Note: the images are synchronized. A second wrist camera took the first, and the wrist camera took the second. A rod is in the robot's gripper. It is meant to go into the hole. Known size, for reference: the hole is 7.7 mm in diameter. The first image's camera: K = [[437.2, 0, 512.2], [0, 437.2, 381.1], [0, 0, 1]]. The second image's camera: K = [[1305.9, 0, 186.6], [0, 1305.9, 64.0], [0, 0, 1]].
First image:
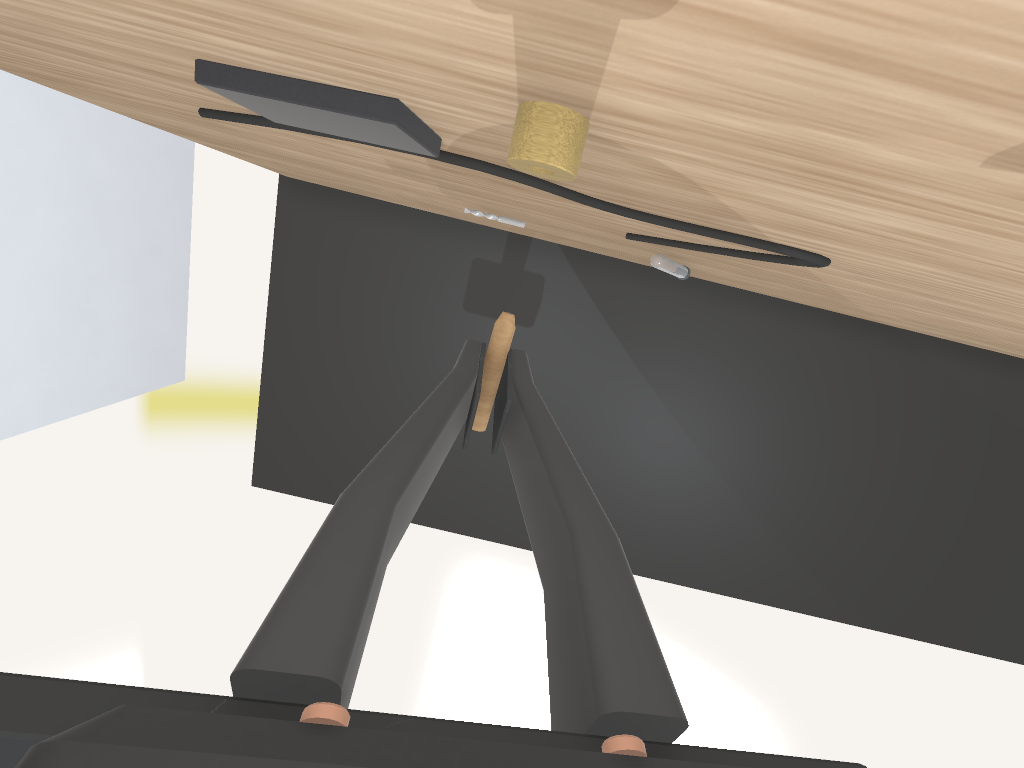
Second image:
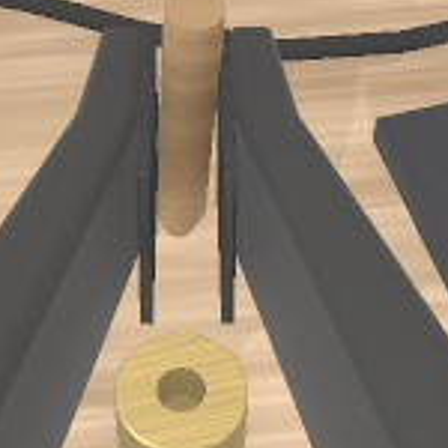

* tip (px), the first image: (508,313)
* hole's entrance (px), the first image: (541,170)
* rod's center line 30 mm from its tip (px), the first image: (483,400)
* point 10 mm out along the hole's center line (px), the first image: (533,206)
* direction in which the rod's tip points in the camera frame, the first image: [0.28, -0.93, -0.25]
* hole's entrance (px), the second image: (181,389)
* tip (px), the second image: (178,225)
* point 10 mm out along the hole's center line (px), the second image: (180,356)
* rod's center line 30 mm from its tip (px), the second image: (190,69)
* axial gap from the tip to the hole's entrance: 42.4 mm
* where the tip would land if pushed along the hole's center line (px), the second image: (179,387)
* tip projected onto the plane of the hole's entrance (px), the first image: (541,171)
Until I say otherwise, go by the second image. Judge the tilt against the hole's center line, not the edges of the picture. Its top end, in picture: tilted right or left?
right
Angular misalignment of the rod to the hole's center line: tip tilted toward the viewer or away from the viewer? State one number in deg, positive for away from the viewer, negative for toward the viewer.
0
